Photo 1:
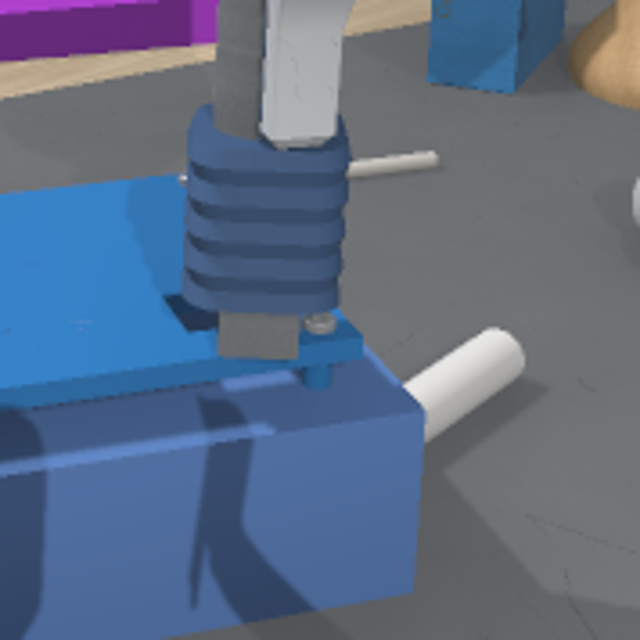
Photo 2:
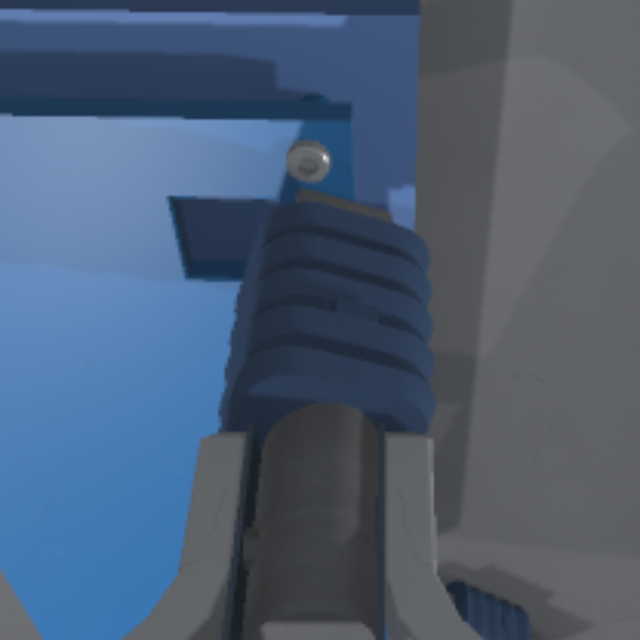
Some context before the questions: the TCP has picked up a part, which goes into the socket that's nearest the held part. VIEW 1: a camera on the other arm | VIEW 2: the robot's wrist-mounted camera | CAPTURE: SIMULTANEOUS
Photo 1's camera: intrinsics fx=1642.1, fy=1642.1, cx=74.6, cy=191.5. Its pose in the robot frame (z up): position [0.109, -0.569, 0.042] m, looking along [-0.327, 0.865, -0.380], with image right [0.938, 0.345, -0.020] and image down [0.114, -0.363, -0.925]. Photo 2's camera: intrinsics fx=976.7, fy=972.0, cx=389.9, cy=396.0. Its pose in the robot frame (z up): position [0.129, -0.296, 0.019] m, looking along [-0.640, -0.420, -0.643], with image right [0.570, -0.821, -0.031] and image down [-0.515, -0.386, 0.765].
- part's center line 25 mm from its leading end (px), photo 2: (324, 369)
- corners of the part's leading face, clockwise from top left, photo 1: (219, 320), (292, 324), (295, 360), (219, 356)
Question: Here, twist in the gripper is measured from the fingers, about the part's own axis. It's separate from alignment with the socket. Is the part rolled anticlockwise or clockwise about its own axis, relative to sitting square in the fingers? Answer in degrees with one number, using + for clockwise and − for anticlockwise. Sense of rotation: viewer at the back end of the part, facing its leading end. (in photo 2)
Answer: 19
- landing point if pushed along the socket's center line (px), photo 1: (256, 342)
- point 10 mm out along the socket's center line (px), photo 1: (216, 253)
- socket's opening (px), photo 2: (231, 241)
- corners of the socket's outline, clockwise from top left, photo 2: (169, 198), (279, 200), (288, 280), (187, 278)
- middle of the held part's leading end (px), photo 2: (333, 233)
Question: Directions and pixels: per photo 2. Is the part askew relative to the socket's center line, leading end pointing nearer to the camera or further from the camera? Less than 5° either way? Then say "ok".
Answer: ok
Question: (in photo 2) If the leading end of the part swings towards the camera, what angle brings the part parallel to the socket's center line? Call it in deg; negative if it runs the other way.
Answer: 1
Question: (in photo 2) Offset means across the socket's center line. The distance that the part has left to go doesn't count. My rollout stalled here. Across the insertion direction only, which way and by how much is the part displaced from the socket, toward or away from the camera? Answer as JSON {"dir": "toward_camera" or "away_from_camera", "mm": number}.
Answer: {"dir": "toward_camera", "mm": 5}
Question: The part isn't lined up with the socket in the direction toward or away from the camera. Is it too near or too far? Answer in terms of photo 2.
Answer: Too near
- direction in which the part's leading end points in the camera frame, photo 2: [0.00, -0.75, 0.66]
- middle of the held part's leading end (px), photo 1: (256, 340)
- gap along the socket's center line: 0 mm
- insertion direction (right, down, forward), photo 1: [0.02, 0.92, 0.38]
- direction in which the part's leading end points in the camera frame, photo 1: [-0.01, 0.91, 0.40]
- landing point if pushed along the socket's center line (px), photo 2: (333, 231)
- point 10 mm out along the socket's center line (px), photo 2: (221, 291)
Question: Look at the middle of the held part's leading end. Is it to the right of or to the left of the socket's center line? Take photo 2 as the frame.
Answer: right
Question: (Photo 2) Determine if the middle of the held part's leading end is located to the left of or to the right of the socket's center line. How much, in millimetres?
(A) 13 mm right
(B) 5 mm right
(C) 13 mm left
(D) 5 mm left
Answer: A
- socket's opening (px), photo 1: (215, 307)
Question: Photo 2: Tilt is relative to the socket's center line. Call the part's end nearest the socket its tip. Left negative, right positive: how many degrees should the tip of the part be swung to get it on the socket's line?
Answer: 2°
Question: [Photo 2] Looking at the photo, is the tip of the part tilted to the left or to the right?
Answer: To the left.
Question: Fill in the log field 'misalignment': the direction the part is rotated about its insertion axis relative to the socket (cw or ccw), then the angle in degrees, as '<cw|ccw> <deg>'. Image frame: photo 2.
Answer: cw 19
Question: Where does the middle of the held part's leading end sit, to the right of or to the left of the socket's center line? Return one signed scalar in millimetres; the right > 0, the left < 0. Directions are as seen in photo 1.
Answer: 7
